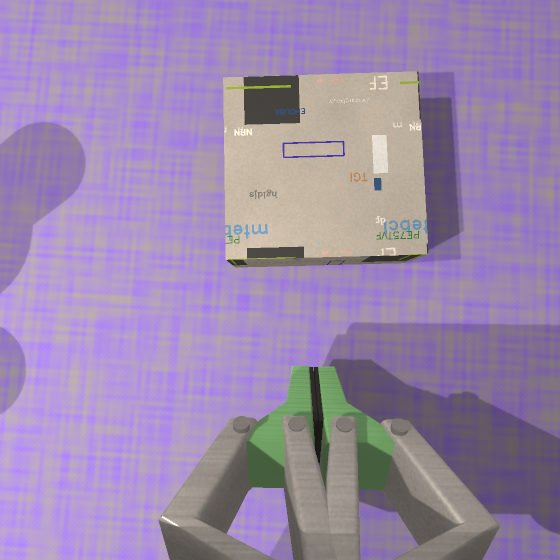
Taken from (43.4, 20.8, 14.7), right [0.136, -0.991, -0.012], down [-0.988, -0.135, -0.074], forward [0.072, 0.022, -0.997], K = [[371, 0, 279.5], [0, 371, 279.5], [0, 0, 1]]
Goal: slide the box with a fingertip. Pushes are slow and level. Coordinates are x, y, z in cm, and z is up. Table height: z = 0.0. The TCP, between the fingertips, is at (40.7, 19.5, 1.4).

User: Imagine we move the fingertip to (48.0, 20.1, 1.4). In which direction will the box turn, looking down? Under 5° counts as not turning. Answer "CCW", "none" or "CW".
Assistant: none

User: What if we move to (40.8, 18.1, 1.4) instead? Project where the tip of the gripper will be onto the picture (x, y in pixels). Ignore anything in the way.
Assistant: (351, 392)

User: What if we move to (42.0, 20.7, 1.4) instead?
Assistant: (283, 347)

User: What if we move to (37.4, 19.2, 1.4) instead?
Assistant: (306, 486)

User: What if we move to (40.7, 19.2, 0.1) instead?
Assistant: (317, 383)
